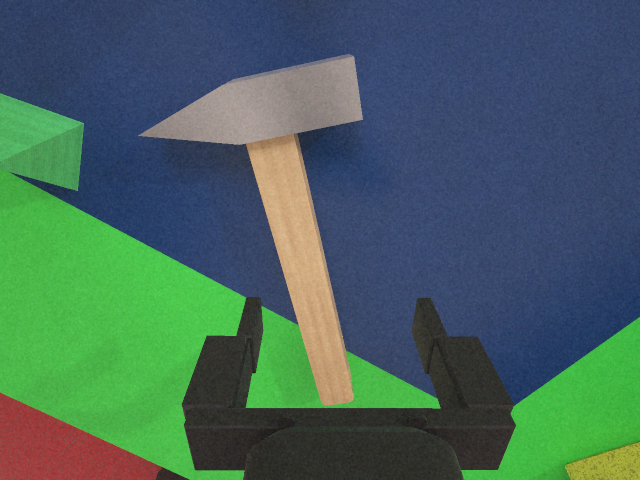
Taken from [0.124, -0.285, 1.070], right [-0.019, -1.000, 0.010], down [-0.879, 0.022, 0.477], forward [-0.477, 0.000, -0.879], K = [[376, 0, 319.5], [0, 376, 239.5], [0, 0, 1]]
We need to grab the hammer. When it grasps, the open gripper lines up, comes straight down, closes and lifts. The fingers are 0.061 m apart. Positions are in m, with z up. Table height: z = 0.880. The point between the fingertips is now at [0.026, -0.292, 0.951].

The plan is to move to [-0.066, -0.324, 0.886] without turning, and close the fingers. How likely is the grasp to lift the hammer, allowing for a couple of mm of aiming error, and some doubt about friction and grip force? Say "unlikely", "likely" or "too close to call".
unlikely
